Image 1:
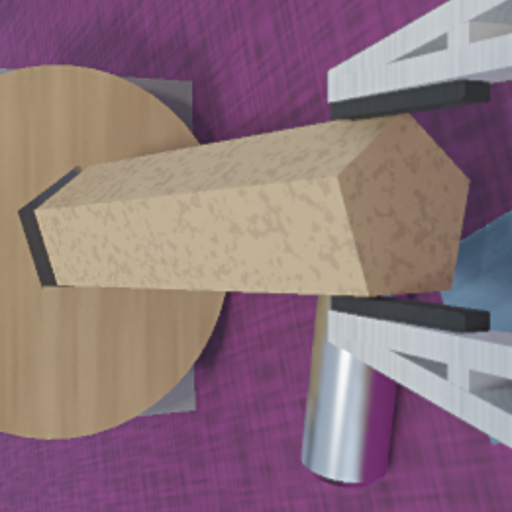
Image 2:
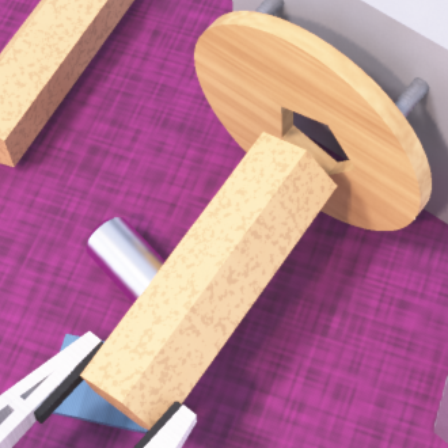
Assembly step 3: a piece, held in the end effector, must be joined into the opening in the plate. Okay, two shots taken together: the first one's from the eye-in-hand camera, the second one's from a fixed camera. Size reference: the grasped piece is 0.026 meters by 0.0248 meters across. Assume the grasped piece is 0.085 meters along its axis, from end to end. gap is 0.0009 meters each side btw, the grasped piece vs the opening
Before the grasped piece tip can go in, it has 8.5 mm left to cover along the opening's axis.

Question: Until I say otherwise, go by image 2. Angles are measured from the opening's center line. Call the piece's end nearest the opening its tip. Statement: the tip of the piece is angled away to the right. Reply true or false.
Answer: false
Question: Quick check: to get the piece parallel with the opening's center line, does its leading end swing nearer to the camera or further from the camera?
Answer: Further
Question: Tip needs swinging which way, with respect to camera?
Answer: Away from the camera.
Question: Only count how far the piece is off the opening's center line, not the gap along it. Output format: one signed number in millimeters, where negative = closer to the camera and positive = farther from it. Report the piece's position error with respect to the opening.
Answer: -0.8
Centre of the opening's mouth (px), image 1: (79, 231)
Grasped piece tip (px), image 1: (90, 230)
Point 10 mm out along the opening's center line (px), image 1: (96, 232)
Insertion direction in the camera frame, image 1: [-0.44, 0.02, 0.90]
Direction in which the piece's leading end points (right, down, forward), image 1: [-0.55, 0.06, 0.84]
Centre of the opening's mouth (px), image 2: (314, 143)
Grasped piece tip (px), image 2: (297, 162)
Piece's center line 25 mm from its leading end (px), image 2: (247, 230)
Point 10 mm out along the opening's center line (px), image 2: (293, 166)
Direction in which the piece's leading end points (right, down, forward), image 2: [0.58, -0.76, 0.31]
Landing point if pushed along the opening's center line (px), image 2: (315, 142)
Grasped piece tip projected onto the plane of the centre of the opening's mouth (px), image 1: (75, 230)
